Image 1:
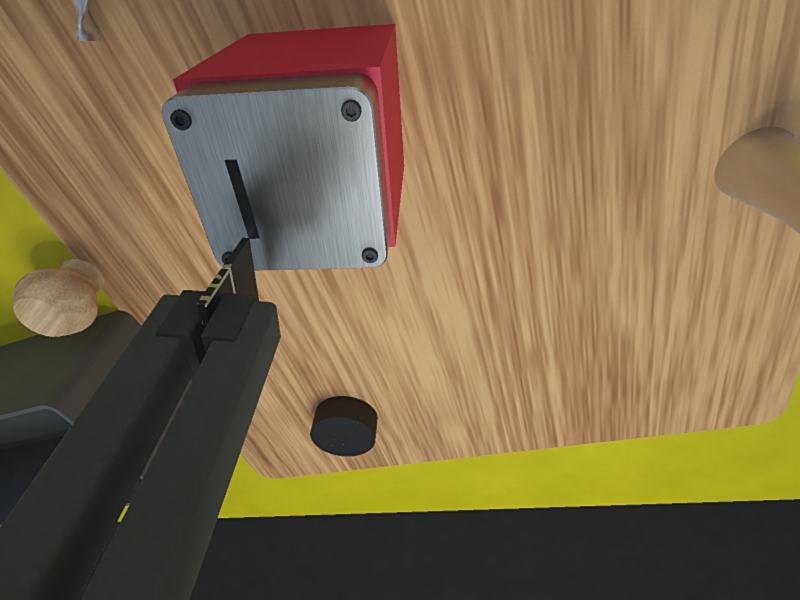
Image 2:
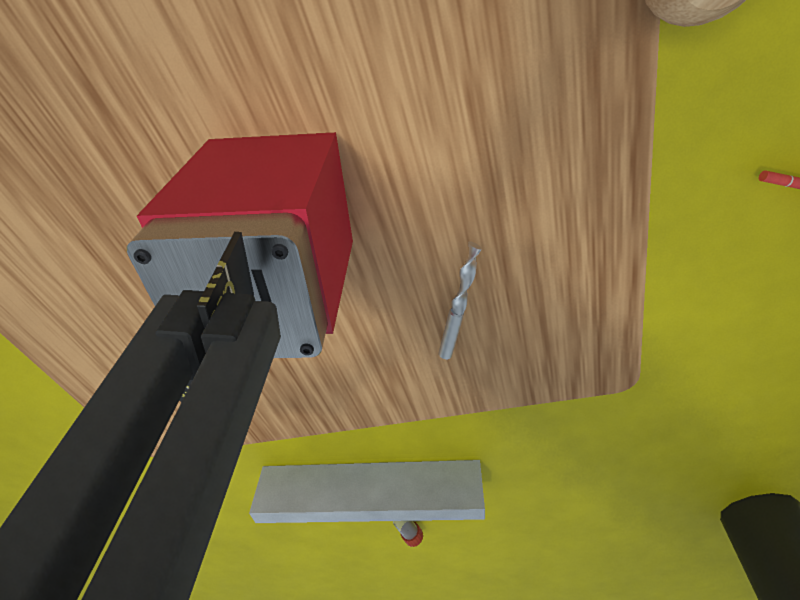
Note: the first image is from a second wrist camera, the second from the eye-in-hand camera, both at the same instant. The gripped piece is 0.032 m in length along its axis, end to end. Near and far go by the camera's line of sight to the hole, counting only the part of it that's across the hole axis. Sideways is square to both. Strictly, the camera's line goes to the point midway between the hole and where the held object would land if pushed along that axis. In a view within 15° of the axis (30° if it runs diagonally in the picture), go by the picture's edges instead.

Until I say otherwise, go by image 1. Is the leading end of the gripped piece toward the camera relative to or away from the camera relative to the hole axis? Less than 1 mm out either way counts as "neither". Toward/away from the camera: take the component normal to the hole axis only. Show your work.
Image 1: leading end at (251, 271), hole at (243, 201)
Image 2: leading end at (245, 264), hole at (265, 299)
Let g be the gap along the axis, d the offset away from image 1's camera, and s the offset to the right in image 1
s ≈ 12.1 mm
In image 1 it looks 16.5 mm out along the axis: 0.56 g + 0.83 d - 0.06 s = 16.5
In image 2 it looks -7.7 mm out along the axis: 0.69 g - 0.72 d - 0.11 s = -7.7
Solving: g = 7.3 mm, d = 15.8 mm
So: away

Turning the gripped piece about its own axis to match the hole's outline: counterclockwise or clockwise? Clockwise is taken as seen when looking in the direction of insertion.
counterclockwise
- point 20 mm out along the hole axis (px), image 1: (219, 236)
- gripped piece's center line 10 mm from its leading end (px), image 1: (240, 290)
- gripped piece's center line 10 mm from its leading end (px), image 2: (235, 285)
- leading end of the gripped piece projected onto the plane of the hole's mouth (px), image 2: (251, 250)
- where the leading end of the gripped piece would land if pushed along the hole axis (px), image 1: (258, 258)

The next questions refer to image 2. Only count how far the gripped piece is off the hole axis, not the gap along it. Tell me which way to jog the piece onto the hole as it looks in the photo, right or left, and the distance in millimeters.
Right, 10.3 millimeters

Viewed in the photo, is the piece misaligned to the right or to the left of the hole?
Left
